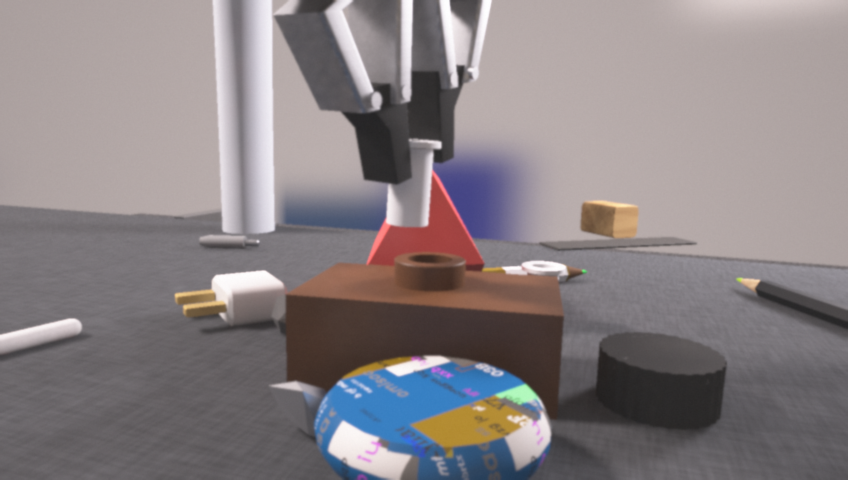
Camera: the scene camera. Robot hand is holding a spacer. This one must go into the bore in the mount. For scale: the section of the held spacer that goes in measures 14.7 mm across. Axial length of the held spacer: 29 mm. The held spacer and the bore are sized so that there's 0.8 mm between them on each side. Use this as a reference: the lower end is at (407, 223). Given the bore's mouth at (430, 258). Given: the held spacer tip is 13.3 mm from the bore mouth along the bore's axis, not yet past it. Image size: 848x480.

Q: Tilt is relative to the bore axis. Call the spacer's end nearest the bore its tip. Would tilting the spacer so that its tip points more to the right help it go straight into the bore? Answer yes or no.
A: yes
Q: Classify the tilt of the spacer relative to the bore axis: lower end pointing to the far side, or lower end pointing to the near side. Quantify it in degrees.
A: 2.1 deg to the far side
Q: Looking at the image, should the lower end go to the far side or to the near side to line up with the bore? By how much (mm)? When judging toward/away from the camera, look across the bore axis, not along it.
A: 2.6 mm to the far side
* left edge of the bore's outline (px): (407, 258)
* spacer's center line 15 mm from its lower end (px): (409, 181)
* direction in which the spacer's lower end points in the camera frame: [-0.07, 0.98, 0.20]
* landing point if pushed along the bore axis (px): (406, 259)
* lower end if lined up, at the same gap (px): (431, 222)
